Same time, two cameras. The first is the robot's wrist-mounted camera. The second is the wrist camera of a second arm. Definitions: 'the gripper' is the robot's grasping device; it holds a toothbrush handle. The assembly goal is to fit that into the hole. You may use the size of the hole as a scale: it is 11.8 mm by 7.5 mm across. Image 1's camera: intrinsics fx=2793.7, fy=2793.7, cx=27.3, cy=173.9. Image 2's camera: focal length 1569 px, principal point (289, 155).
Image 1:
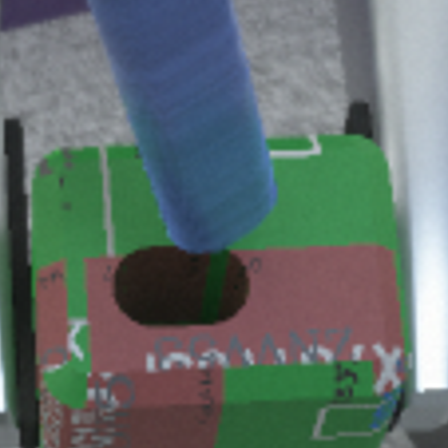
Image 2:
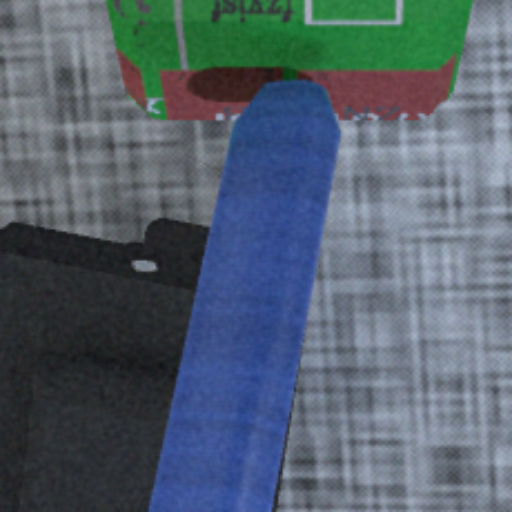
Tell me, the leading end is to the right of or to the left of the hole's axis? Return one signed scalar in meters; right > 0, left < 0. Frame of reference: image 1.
+0.0030
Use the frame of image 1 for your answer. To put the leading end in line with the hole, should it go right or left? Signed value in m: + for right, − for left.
-0.0030
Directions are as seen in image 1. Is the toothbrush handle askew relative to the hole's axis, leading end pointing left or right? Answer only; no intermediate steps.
Right
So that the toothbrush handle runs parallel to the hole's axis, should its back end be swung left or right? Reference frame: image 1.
Right
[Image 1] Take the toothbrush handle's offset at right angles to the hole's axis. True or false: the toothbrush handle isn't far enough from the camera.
False
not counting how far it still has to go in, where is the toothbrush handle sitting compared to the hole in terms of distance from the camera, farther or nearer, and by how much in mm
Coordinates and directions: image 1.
farther, 5.1 mm
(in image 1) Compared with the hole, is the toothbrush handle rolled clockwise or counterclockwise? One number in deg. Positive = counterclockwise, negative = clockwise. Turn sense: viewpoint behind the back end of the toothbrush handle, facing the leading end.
+27
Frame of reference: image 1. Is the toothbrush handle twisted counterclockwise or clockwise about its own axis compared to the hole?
Counterclockwise
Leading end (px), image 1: (226, 225)
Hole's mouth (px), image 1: (180, 285)
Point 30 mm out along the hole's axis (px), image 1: (202, 140)
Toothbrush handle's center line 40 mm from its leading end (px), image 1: (165, 13)
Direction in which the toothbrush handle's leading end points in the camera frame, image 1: [0.18, 0.40, 0.90]
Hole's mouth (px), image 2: (250, 84)
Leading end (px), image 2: (294, 90)
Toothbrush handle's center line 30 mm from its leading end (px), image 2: (229, 414)
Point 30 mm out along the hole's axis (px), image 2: (246, 403)
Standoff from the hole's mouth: 0.0027 m
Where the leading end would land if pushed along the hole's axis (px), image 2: (294, 63)
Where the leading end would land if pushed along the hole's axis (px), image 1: (224, 237)
